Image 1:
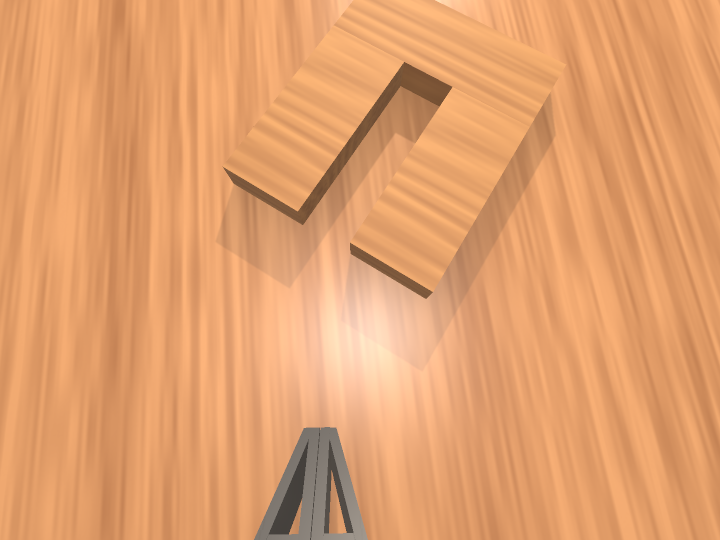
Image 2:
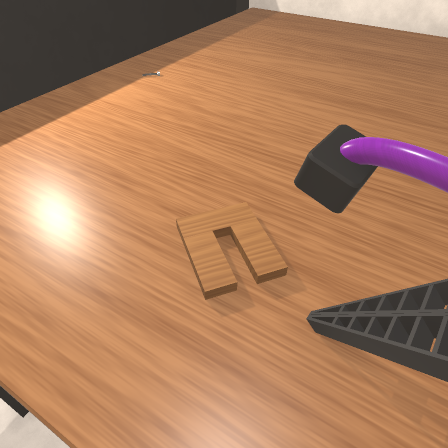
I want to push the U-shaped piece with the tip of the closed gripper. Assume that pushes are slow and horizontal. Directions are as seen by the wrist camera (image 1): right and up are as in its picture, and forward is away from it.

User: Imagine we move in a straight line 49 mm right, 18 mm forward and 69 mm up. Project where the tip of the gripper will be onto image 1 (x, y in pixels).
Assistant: (478, 204)

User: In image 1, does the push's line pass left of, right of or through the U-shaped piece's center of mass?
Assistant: Right of it

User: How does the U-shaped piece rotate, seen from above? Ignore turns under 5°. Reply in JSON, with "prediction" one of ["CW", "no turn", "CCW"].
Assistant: {"prediction": "CCW"}

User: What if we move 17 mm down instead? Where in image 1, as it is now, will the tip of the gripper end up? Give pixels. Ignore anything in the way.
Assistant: (321, 506)
